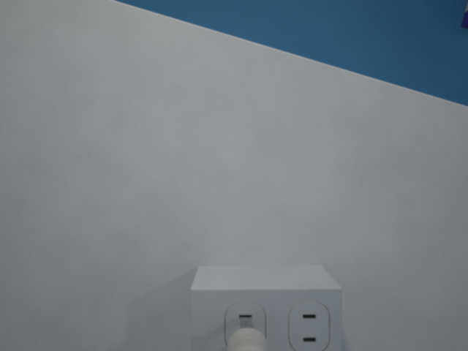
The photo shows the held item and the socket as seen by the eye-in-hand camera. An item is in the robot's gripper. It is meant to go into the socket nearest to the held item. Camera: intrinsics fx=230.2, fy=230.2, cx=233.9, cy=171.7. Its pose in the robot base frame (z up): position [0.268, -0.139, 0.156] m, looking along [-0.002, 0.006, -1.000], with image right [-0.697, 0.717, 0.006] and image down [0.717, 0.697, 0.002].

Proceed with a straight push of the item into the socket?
Yes. It's lined up and straight, so guide it straight in.

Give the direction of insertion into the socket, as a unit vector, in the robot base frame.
[0.00, 0.00, -1.00]

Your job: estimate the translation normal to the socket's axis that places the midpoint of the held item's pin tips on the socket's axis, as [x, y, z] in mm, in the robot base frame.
[0.0, 0.0, 0.0]

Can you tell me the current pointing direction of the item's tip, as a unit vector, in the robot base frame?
[0.00, 0.00, -1.00]
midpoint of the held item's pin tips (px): (245,330)
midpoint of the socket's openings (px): (245,328)
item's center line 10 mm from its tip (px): (246,343)
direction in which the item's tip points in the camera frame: [-0.01, 0.00, 1.00]
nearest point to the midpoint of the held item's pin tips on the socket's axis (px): (245,330)
